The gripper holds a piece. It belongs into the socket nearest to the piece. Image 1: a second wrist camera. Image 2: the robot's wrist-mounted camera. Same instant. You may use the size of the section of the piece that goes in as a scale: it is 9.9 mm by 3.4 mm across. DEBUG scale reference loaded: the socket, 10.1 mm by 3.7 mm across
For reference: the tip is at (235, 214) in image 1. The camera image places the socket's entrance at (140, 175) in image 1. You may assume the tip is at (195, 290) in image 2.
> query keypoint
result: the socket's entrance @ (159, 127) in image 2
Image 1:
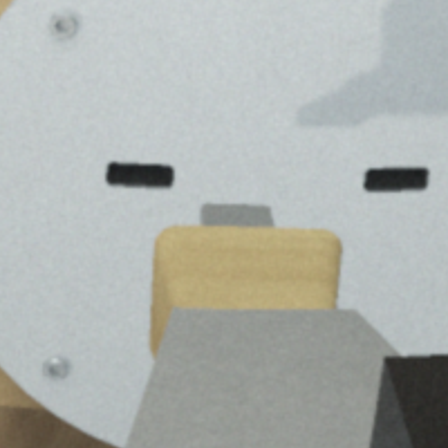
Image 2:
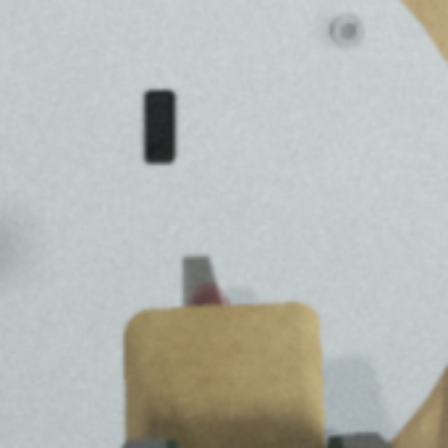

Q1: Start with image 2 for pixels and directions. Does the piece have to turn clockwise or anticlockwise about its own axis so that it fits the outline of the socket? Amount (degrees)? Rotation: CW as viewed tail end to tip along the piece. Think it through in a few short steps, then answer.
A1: Across its tip, its midline runs from (182, 290) to (209, 289)
Matched to the socket, that would run from (182, 290) to (209, 289)
So it's rolled about 0°
Final answer: 0°
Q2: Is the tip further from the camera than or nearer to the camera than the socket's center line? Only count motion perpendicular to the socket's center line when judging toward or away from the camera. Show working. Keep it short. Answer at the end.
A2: Image 2: tip at (195, 290), socket at (159, 127)
Image 1: tip at (235, 214), socket at (140, 175)
Let g be the gap along the axis, d the offset away from image 2's camera, and s the offset to the right in image 2
s ≈ 0.5 mm
In image 2 it looks 20.5 mm out along the axis: 0.33 g + 0.94 d = 20.5
In image 1 it looks 4.7 mm out along the axis: 0.37 g - 0.2 d - 0.91 s = 4.7
Solving: g = 21.6 mm, d = 14.2 mm
Final answer: Further
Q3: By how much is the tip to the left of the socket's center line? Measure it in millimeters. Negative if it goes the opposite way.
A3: -0.5
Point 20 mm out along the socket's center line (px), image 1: (136, 225)
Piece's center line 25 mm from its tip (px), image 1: (244, 293)
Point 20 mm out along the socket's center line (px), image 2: (170, 181)
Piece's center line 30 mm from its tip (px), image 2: (225, 416)
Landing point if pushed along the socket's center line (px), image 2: (181, 221)
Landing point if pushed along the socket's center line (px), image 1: (227, 161)
